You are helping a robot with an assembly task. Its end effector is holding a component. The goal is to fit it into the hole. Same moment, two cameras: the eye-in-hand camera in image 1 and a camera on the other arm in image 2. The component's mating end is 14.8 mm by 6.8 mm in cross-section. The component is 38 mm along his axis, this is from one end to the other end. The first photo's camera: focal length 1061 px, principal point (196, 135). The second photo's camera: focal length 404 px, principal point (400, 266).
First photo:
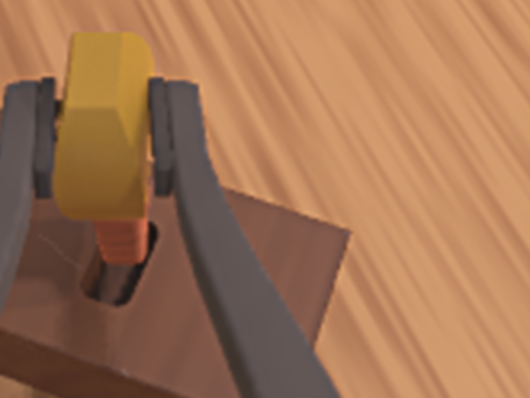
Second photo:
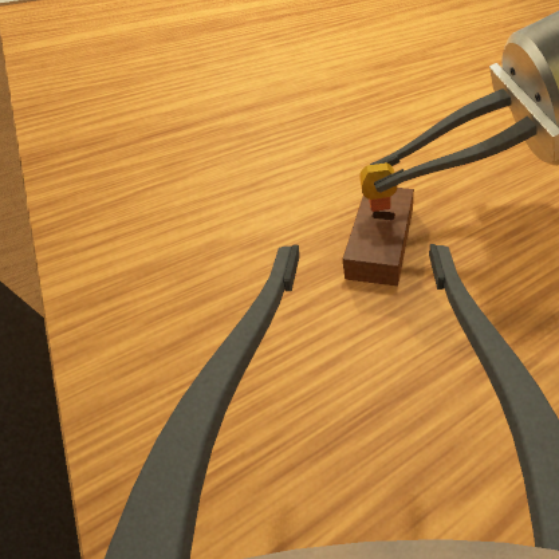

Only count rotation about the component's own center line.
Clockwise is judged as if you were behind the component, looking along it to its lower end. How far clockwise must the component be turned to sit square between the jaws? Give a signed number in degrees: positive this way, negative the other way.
-5
